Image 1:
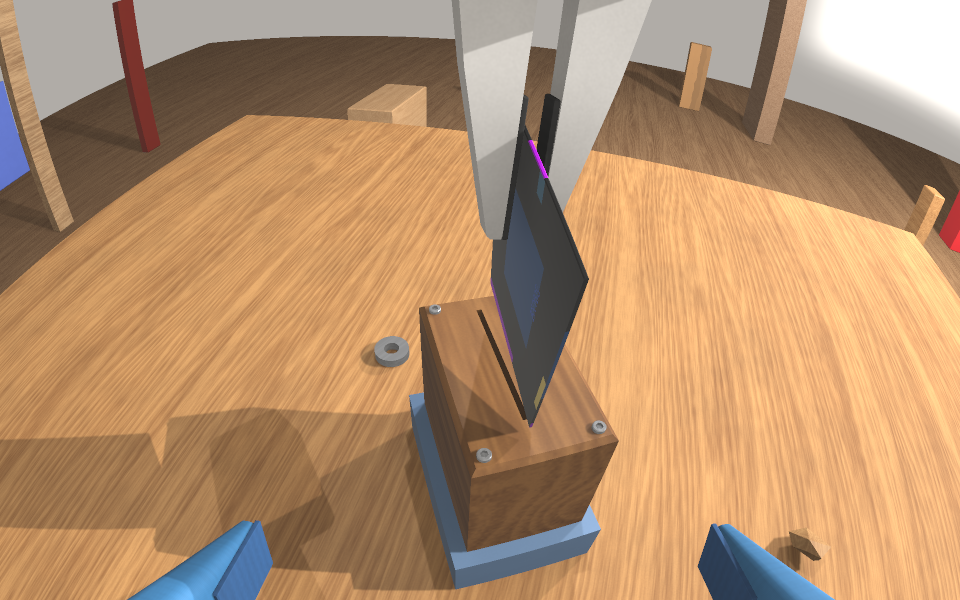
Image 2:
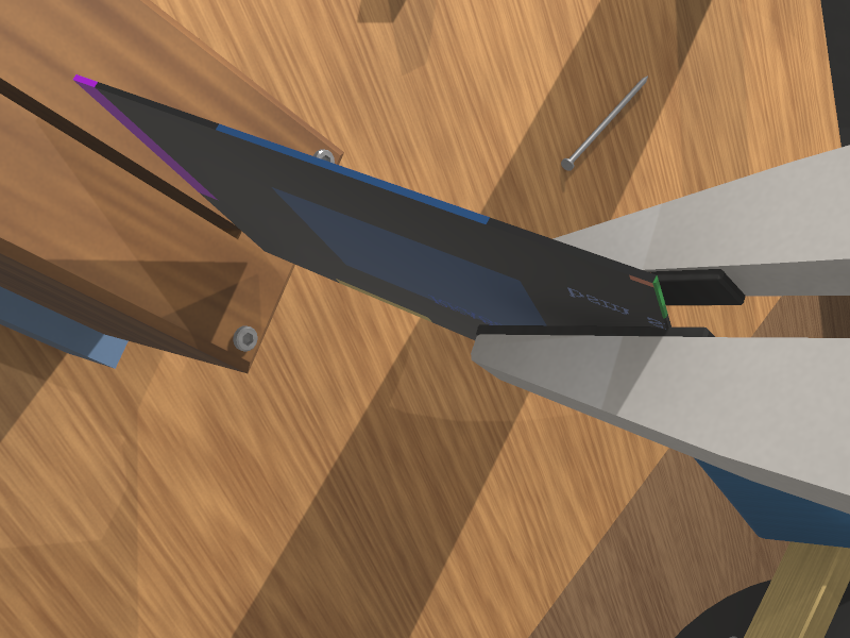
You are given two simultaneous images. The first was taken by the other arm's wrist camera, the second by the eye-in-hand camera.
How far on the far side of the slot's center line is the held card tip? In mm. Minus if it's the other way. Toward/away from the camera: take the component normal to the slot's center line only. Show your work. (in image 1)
Image 1: tip at [510, 351], slot at [500, 359]
Image 2: tip at [184, 176], slot at [115, 157]
Let g be the gap along the axis, d the offset away from image 1's camera, and s the offset to the right in image 1
s ≈ 3.1 mm
In image 1 it looks 3.1 mm out along the axis: 0.69 g + 0.72 d - 0.01 s = 3.1
In image 2 it looks 10.3 mm out along the axis: 0.44 g - 0.52 d + 0.73 s = 10.3
Solving: g = 11.0 mm, d = -6.2 mm
Answer: -6.2
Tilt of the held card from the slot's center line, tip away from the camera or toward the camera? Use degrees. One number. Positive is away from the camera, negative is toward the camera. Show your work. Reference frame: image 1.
If it were straight, the held card would be seen about 45° from end-on
It's seen about 25° from end-on
Its rear end leans 45 - 25 = 20° toward the camera, so its tip points away from the camera
Answer: 20
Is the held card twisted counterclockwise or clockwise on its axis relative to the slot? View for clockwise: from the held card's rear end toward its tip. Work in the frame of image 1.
Clockwise
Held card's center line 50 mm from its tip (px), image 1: [523, 266]
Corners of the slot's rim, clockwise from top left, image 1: [476, 310], [481, 309], [528, 418], [522, 419]
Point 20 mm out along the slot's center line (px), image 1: [504, 317]
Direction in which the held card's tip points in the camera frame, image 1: [-0.01, 0.51, 0.86]
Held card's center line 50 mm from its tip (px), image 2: [435, 275]
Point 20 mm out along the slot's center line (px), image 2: [177, 156]
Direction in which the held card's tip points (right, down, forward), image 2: [-0.81, -0.34, 0.47]
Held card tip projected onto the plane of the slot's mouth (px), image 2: [150, 176]
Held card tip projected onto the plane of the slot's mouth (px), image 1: [507, 373]
